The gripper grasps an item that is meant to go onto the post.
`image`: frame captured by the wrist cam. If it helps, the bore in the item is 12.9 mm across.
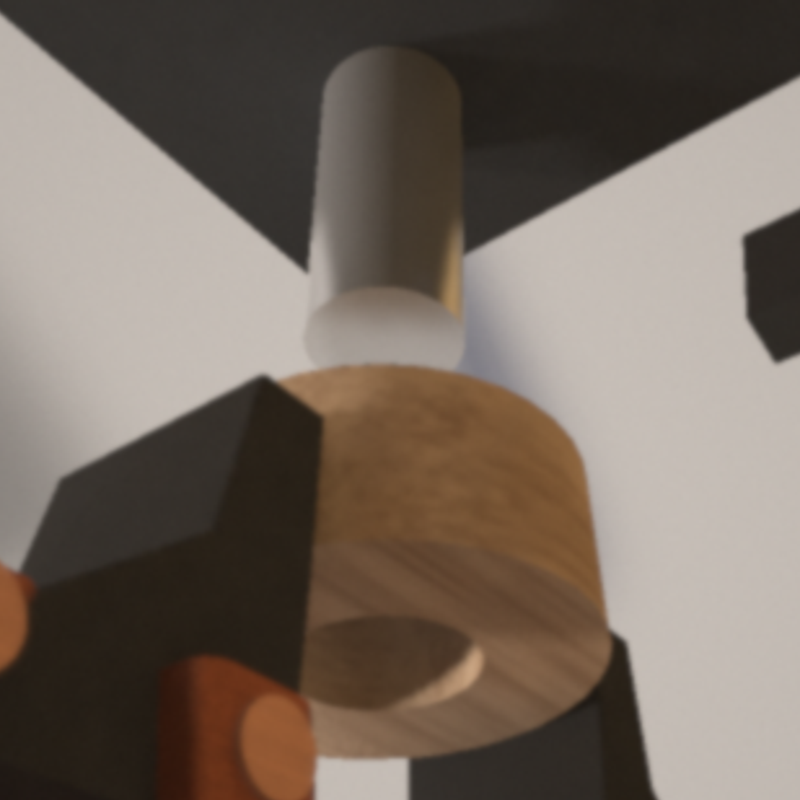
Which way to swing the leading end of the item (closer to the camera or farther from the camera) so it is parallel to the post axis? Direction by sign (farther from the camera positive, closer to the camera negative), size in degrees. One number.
-2
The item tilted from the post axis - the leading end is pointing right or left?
left
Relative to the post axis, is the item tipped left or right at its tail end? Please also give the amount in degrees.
right, 3°
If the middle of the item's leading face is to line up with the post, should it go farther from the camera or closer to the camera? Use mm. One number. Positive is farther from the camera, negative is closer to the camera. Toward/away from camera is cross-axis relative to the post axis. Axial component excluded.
0
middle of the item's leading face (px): (377, 501)
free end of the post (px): (384, 343)
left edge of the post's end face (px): (303, 340)
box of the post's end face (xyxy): [303, 286, 464, 393]
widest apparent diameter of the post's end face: 161 px
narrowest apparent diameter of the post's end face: 106 px
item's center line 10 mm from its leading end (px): (380, 627)
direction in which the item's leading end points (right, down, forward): [-0.05, -0.81, 0.59]
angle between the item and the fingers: 4°
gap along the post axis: 15 mm
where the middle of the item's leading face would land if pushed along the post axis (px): (383, 342)
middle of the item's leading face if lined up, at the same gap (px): (378, 501)
